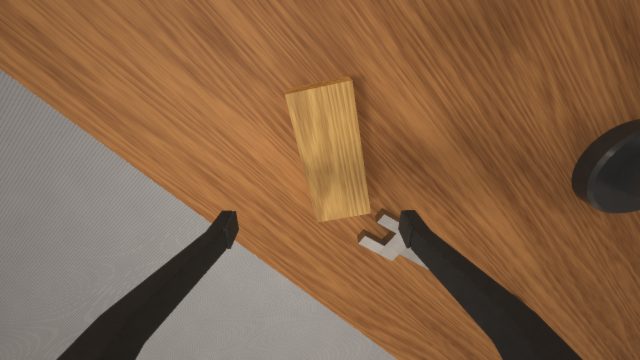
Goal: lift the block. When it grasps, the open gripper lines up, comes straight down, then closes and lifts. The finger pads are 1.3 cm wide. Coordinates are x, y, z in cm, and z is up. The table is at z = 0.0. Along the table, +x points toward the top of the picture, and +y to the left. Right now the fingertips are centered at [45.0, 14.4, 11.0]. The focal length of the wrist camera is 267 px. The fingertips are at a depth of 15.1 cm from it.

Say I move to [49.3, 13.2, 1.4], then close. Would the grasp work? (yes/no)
yes

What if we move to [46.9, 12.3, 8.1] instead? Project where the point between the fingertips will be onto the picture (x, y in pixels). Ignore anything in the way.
[352, 167]

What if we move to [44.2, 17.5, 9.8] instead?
[268, 219]
